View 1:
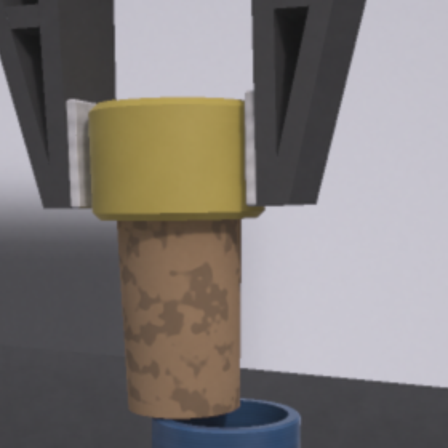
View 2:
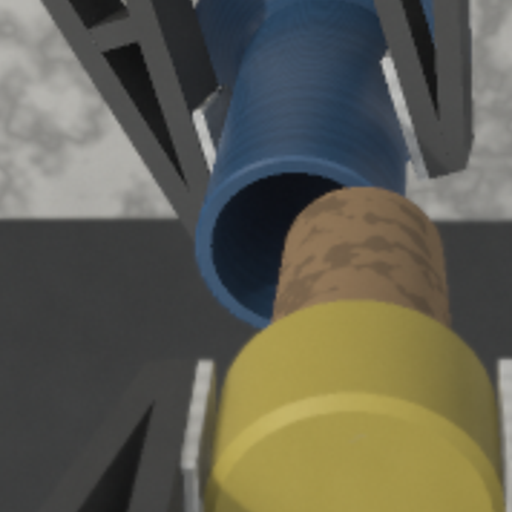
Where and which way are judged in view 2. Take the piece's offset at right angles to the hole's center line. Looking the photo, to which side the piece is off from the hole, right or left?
Right
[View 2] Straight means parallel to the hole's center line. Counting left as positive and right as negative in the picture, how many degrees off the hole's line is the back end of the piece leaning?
-1.6°
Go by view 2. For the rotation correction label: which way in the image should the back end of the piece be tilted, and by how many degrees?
Left, 1.6°
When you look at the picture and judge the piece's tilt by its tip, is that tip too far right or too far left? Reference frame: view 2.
The tip is too far left.
